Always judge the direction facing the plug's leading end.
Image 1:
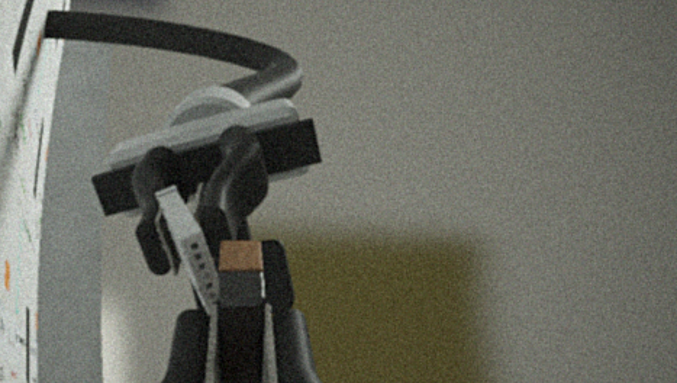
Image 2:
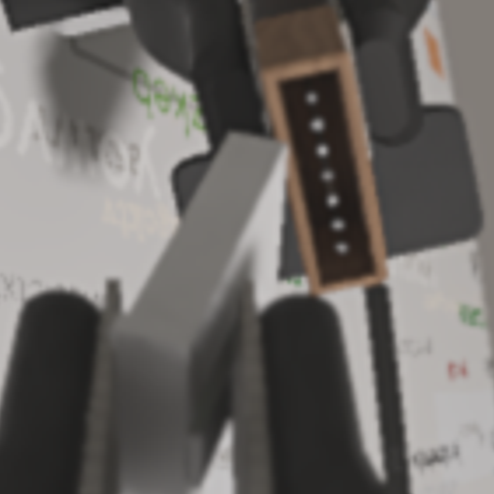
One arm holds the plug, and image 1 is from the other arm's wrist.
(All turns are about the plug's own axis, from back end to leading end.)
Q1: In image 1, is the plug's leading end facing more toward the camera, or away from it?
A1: toward
